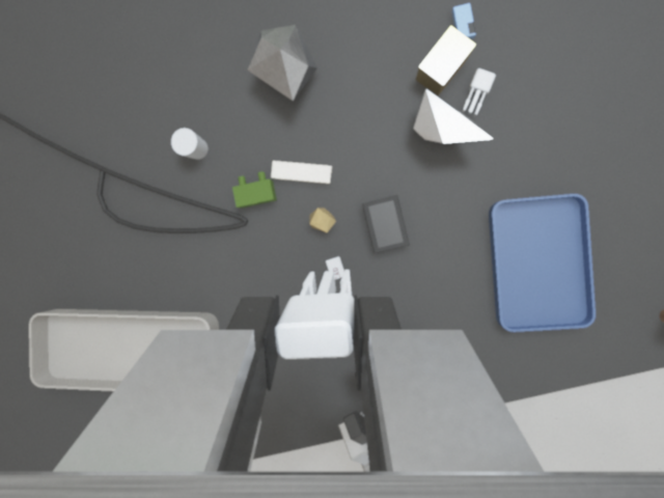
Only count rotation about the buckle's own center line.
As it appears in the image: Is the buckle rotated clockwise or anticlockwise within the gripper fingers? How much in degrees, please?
6° anticlockwise
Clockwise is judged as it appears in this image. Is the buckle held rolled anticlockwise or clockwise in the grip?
Anticlockwise
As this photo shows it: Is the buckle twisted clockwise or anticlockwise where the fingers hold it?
Anticlockwise
